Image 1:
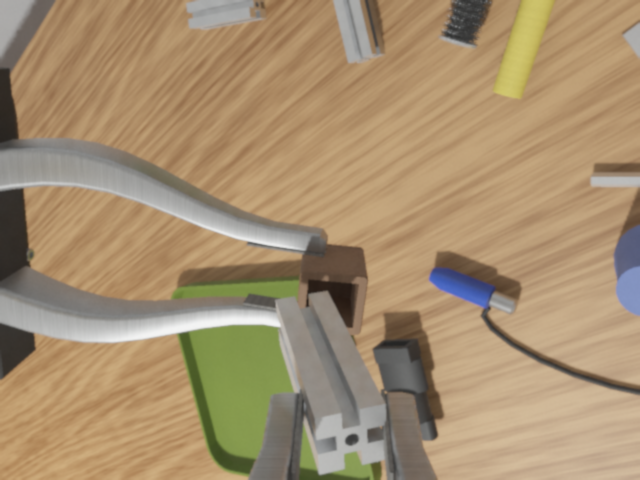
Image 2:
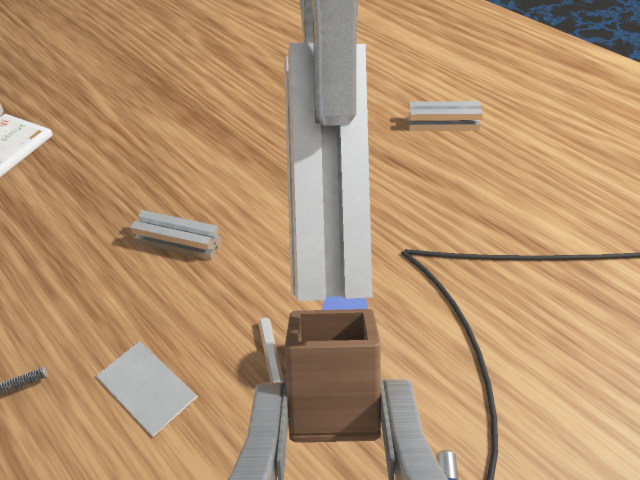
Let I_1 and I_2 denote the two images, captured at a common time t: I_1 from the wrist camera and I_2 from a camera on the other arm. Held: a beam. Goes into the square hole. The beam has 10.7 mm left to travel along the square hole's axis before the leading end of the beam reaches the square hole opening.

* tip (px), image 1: [303, 318]
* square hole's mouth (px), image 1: [331, 304]
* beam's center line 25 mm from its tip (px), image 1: [323, 368]
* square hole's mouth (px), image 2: [332, 326]
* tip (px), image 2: [329, 294]
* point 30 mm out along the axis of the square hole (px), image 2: [329, 198]
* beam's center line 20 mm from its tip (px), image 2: [326, 200]
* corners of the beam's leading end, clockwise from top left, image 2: [291, 292], [356, 289], [372, 297], [298, 301]
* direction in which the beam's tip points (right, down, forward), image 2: [0.03, 1.00, 0.02]
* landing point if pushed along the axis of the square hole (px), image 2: [330, 341]
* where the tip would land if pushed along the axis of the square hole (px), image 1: [304, 300]
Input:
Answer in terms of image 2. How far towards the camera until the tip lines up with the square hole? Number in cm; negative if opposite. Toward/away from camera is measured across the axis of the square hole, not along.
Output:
-0.81
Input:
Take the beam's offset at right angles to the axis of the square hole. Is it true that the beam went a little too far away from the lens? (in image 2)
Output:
No
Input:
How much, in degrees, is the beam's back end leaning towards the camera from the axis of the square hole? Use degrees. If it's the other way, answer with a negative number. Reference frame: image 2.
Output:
-14
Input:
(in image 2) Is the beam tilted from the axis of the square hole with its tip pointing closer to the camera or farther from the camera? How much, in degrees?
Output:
14° closer
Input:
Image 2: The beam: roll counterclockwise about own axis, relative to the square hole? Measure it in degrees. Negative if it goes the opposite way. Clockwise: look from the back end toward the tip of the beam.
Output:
9
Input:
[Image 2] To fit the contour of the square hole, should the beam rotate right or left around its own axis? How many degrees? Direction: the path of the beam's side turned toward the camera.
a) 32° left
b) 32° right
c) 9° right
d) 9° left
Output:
d
